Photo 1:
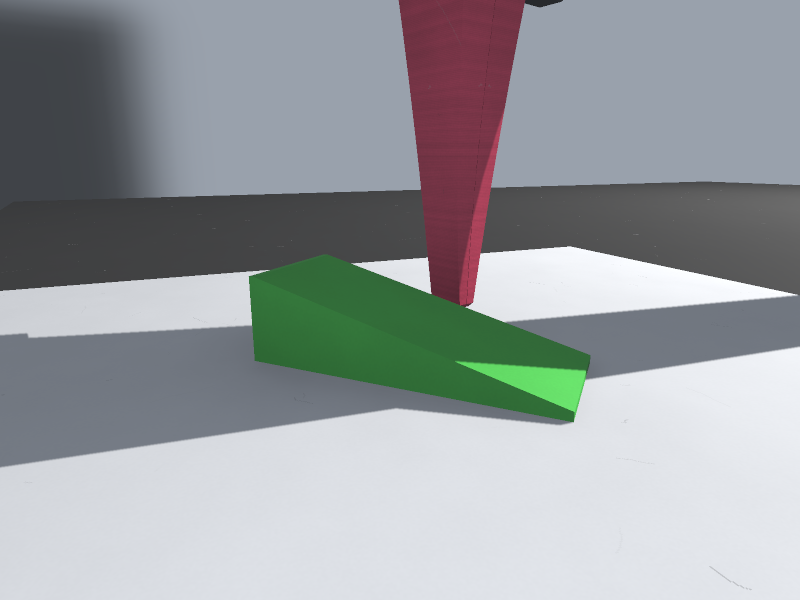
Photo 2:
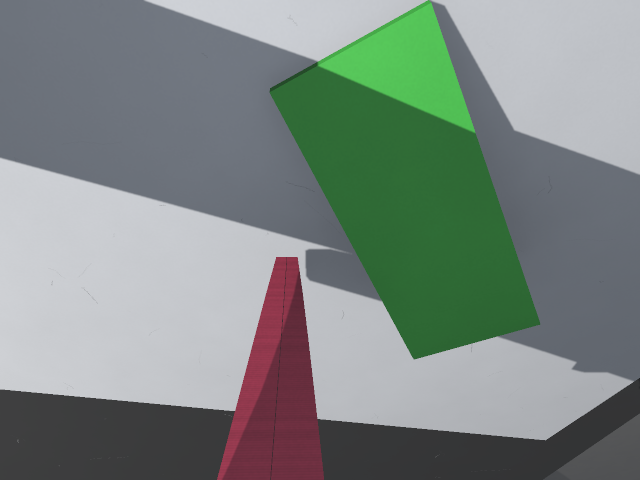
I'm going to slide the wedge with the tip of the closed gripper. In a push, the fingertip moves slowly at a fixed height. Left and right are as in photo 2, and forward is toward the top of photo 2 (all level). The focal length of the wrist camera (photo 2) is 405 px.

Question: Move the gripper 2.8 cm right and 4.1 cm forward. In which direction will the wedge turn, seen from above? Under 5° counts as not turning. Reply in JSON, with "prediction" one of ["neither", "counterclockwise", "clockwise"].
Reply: {"prediction": "clockwise"}
